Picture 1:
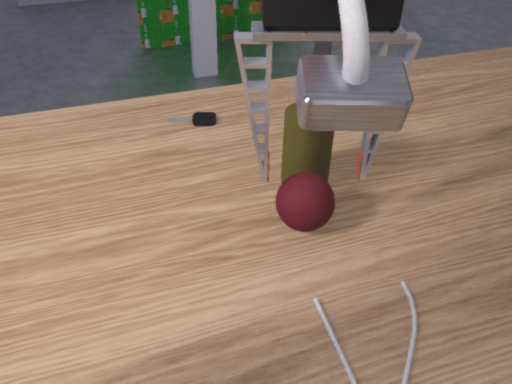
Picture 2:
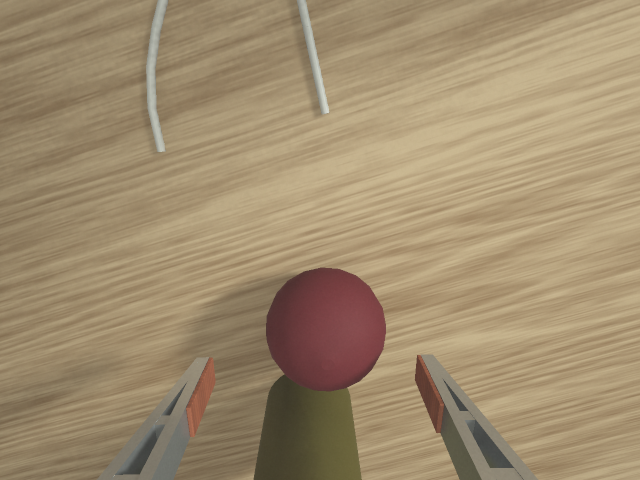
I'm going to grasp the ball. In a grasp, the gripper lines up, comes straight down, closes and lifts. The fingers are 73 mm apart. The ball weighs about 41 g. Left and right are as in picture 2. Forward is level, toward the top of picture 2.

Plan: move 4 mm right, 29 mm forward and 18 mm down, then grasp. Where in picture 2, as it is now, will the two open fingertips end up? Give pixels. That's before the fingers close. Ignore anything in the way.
[230, 275] and [418, 273]

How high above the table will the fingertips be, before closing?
31 mm

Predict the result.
A finger catches its edge, and pushes it aside.

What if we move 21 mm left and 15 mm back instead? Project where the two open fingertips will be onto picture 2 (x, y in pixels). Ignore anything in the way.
[161, 405] and [356, 402]

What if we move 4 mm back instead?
[215, 378] and [414, 375]

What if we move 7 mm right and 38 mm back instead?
[240, 451] and [424, 448]

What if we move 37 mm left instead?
[111, 371] and [314, 368]

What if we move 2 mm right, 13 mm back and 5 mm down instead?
[225, 388] and [413, 386]

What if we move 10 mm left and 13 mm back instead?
[190, 398] and [386, 396]
